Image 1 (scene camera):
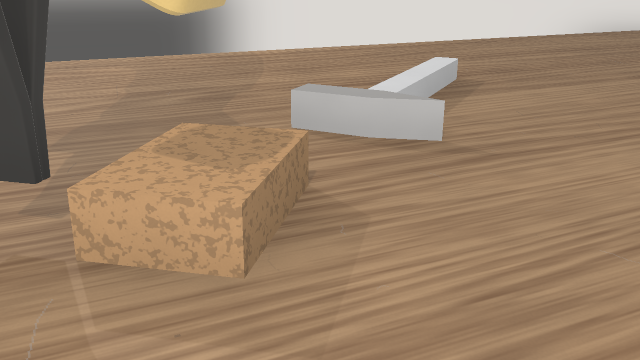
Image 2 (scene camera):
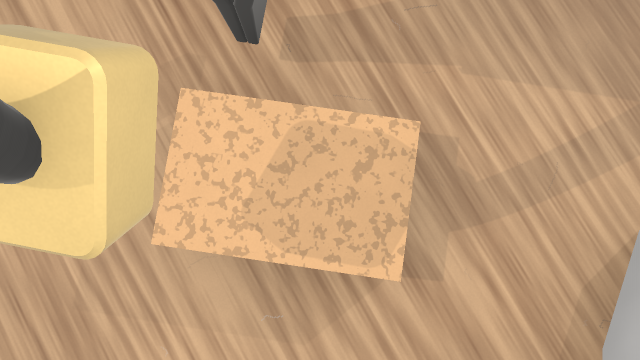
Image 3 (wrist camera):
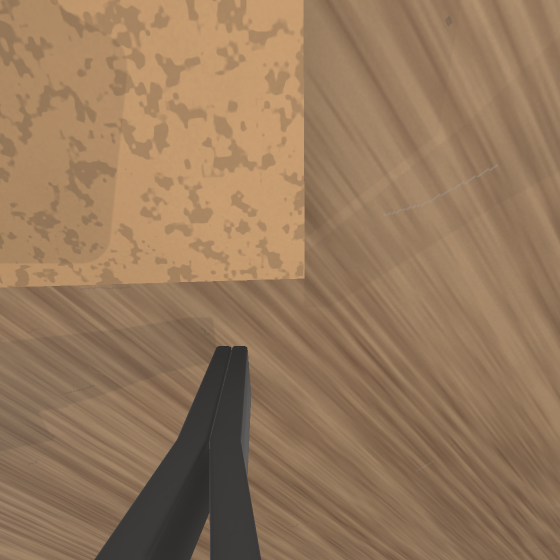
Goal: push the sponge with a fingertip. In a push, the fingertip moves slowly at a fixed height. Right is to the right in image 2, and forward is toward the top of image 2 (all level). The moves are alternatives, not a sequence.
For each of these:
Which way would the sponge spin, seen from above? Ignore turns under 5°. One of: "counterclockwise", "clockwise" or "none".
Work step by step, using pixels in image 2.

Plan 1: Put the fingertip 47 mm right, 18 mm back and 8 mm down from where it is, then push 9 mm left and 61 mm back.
Center of mass: [290, 185]
Path: [368, 71] to [347, 219]
Looking along the push, its line passes 25 mm left of the center of mass.
Pushing on the left turns it clockwise.
Answer: clockwise

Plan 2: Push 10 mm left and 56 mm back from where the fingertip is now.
Center of mass: [290, 185]
Path: [251, 20] to [224, 158]
Looking along the push, its line passes 26 mm right of the center of mass.
Pushing on the right turns it counterclockwise.
Answer: counterclockwise
